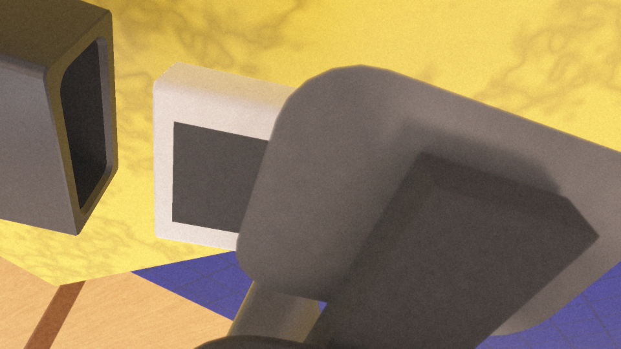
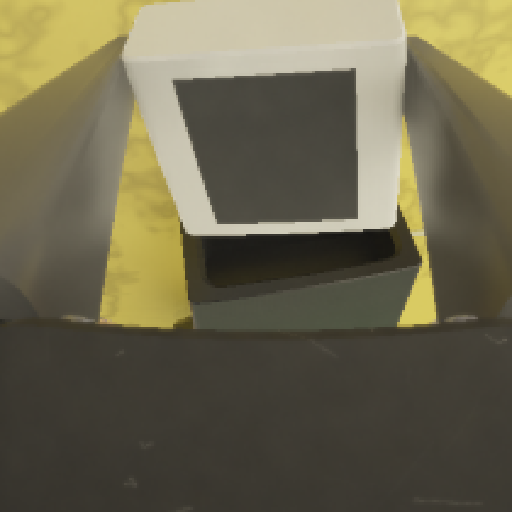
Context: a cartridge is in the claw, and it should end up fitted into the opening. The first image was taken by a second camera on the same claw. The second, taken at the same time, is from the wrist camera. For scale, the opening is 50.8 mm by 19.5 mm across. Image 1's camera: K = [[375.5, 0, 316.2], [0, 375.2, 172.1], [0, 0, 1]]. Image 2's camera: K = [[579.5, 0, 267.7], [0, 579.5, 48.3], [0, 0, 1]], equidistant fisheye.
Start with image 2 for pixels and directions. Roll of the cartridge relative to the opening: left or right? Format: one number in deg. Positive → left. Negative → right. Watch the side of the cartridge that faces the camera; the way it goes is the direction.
+13
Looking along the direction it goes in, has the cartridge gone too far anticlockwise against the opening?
No
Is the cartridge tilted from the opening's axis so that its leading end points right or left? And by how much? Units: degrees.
right, 7°
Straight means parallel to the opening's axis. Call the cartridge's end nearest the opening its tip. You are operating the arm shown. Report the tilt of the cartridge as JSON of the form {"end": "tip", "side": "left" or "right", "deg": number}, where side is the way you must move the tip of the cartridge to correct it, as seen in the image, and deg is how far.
{"end": "tip", "side": "left", "deg": 7}
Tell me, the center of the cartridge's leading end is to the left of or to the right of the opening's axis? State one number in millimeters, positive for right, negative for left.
-2.9
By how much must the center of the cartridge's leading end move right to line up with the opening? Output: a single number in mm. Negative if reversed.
+2.9
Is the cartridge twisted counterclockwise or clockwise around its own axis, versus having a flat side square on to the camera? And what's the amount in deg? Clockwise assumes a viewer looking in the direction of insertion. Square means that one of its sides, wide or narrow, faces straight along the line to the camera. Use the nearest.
clockwise, 8°
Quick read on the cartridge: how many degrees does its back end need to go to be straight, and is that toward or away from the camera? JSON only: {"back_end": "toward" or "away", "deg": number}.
{"back_end": "away", "deg": 2}
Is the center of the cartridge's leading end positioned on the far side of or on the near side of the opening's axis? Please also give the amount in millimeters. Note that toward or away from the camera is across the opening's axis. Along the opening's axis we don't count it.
near side, 4.2 mm
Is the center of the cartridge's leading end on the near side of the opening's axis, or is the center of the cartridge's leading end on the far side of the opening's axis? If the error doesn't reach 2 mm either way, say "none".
near side
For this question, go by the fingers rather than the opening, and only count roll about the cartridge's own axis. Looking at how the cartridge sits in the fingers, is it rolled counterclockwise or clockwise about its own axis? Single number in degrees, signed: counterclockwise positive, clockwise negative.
-3
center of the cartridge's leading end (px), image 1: (164, 154)
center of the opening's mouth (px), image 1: (92, 135)
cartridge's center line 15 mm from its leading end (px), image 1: (219, 165)
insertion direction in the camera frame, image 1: [-0.94, -0.27, -0.20]
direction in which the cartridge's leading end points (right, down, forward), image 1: [-0.98, -0.19, -0.10]
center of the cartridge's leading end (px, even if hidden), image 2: (289, 204)
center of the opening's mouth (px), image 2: (298, 240)
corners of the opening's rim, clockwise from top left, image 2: (199, 224), (378, 198), (400, 252), (207, 284)
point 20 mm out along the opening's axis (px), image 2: (302, 192)
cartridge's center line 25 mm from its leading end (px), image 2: (278, 131)
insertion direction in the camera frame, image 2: [-0.01, 0.81, 0.59]
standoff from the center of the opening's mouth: 20.3 mm
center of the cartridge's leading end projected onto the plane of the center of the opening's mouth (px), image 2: (286, 252)
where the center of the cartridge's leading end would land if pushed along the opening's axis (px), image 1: (85, 132)
